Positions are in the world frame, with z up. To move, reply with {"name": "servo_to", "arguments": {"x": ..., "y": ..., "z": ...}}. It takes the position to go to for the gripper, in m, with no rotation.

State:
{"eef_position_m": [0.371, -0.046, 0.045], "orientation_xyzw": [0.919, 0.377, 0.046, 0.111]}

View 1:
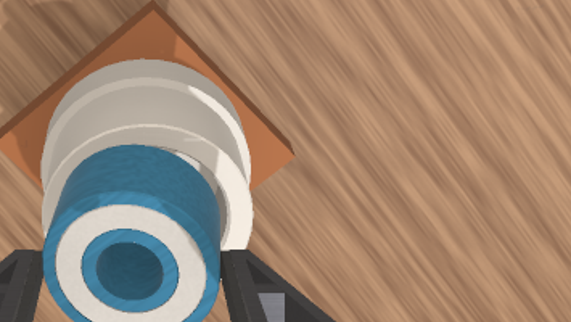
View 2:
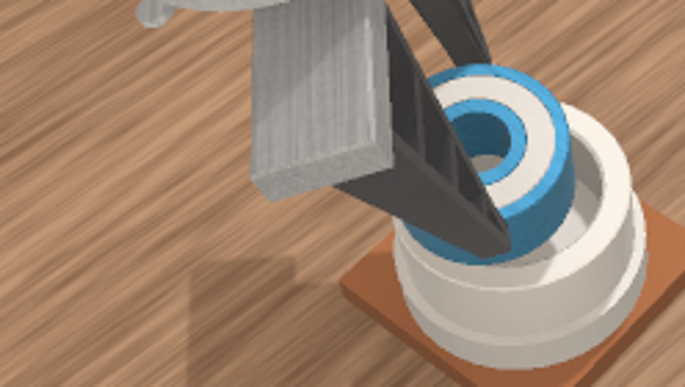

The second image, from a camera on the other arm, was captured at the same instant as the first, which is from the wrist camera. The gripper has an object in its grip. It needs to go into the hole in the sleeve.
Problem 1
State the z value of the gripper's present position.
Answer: 0.045 m
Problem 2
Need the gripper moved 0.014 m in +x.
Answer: {"name": "servo_to", "arguments": {"x": 0.385, "y": -0.046, "z": 0.045}}
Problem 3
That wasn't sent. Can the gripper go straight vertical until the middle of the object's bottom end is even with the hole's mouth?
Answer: {"name": "servo_to", "arguments": {"x": 0.371, "y": -0.046, "z": 0.041}}
